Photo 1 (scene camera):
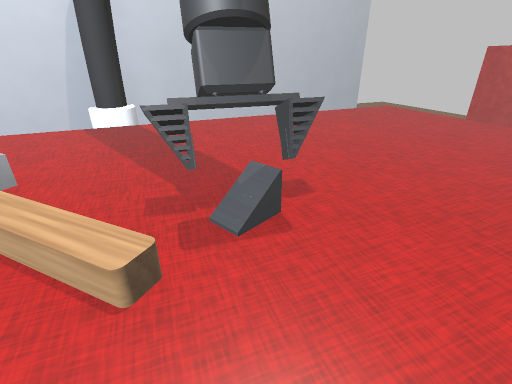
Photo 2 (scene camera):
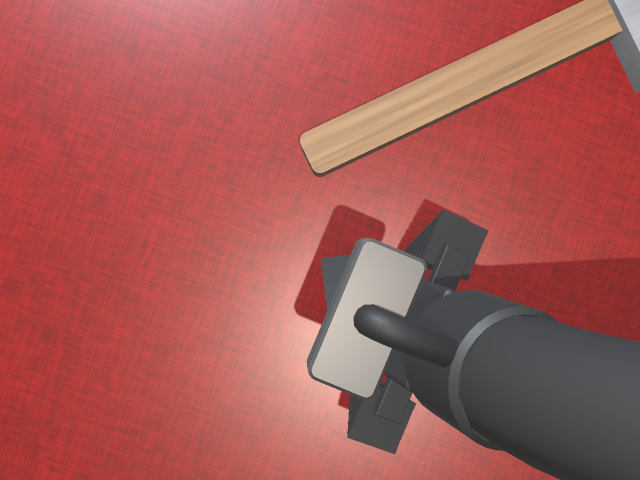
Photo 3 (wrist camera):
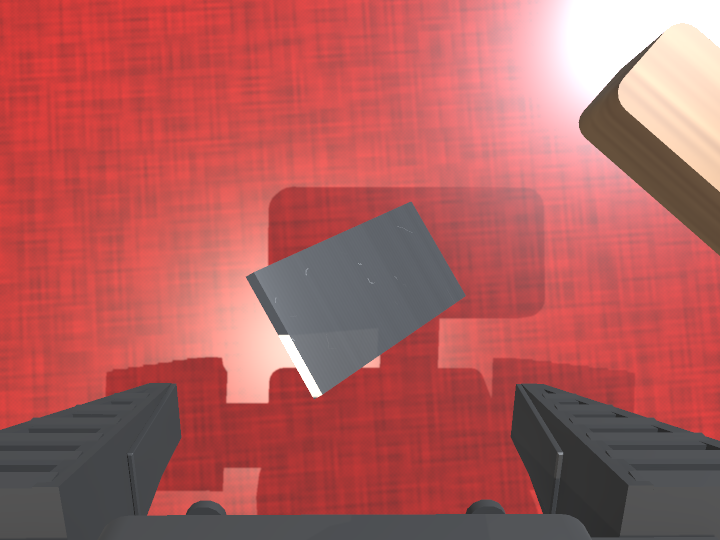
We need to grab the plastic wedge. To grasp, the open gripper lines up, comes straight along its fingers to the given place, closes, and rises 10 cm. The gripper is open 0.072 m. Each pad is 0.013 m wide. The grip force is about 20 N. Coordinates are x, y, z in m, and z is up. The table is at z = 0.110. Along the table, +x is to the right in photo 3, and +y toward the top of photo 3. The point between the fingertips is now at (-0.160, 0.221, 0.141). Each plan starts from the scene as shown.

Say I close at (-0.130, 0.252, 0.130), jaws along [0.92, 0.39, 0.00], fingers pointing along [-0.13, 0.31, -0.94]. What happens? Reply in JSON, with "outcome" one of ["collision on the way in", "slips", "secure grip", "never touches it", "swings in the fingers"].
{"outcome": "collision on the way in"}

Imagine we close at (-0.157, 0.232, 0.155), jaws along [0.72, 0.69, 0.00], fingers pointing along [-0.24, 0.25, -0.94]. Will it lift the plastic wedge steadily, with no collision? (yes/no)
no

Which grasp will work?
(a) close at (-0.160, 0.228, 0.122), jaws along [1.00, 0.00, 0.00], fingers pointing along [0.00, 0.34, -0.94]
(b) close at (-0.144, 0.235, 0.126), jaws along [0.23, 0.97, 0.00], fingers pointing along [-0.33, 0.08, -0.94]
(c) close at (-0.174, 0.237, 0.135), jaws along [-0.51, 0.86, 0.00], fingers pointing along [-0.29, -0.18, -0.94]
(c)
